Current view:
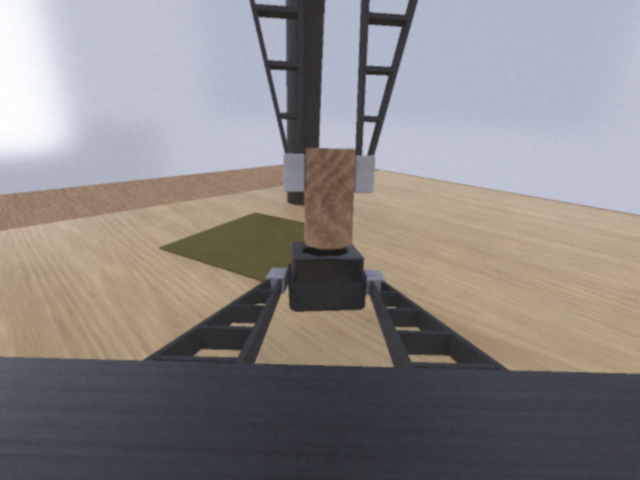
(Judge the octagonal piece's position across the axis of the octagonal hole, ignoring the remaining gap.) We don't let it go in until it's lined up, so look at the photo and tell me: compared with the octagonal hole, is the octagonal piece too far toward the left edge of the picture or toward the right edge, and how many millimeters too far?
Toward the right edge, 1 mm

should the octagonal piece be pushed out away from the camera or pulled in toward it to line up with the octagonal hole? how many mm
pushed out away from the camera, 10 mm

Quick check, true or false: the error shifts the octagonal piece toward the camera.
True

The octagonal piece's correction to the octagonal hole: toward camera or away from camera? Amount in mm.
Away from camera, 10 mm.
